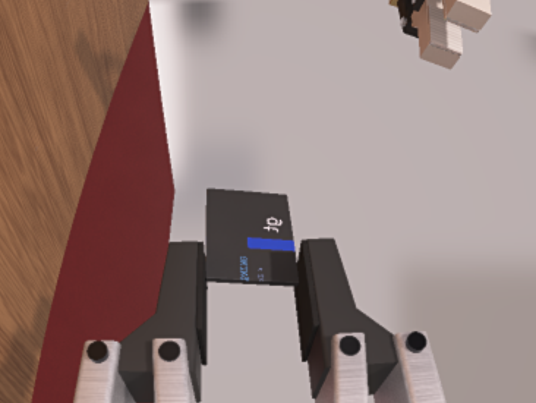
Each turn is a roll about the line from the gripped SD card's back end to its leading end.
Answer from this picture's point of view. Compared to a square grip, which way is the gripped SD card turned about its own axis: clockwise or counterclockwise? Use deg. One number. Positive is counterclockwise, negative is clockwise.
-8

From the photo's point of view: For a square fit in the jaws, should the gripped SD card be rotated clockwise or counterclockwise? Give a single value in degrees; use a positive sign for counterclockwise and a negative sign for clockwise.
+8

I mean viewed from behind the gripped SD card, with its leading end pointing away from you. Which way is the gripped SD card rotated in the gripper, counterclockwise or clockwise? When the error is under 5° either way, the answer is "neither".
clockwise
